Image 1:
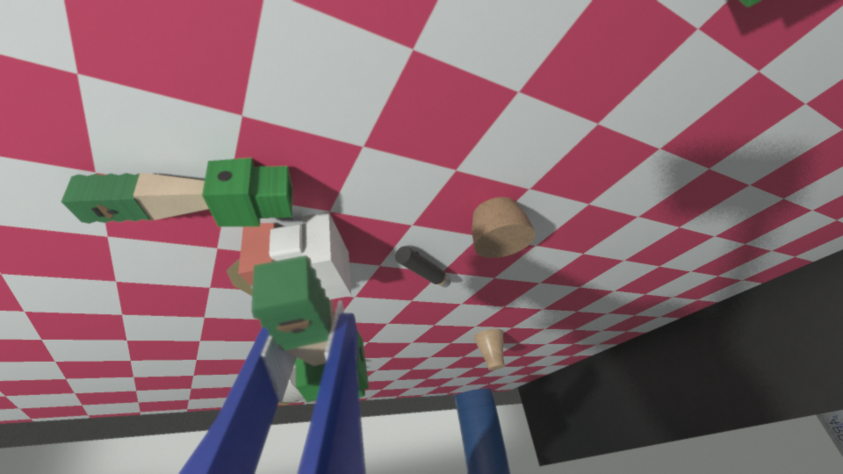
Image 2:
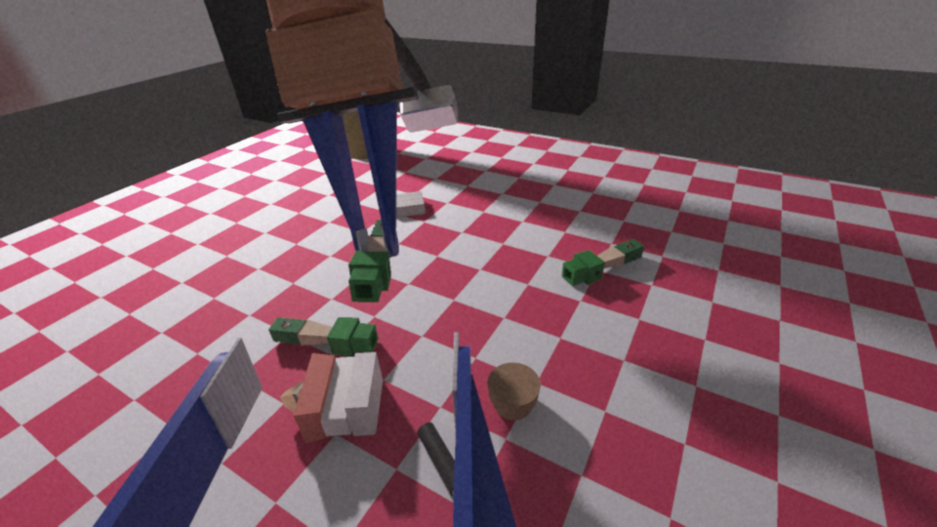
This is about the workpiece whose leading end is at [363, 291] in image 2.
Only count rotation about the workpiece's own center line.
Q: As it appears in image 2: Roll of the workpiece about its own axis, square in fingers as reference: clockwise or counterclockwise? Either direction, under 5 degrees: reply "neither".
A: clockwise
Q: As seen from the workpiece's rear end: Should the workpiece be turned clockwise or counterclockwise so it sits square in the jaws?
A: clockwise
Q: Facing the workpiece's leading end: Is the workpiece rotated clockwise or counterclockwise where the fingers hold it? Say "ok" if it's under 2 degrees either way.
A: clockwise
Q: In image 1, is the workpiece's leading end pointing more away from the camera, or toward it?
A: away
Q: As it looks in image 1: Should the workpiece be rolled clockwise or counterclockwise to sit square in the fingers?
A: clockwise
